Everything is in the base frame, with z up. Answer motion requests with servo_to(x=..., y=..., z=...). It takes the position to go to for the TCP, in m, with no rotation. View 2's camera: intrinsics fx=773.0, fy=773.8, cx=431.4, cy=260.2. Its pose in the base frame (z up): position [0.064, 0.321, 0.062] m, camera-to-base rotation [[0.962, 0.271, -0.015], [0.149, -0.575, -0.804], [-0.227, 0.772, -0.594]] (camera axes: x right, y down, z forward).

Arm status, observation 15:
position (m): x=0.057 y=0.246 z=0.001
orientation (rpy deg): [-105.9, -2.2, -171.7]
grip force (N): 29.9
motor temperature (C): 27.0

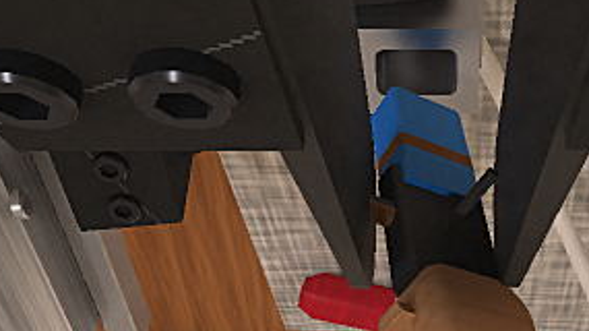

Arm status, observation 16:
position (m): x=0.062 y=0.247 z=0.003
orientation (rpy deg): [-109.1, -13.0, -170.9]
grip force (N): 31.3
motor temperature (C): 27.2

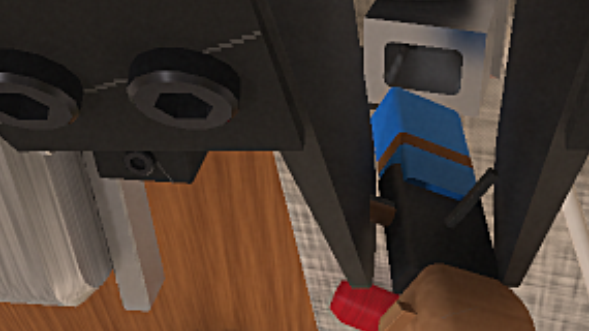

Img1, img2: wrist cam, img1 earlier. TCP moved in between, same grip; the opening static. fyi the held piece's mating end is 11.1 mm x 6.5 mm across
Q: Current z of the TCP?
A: 0.003
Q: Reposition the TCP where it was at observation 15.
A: servo_to(x=0.057, y=0.246, z=0.001)
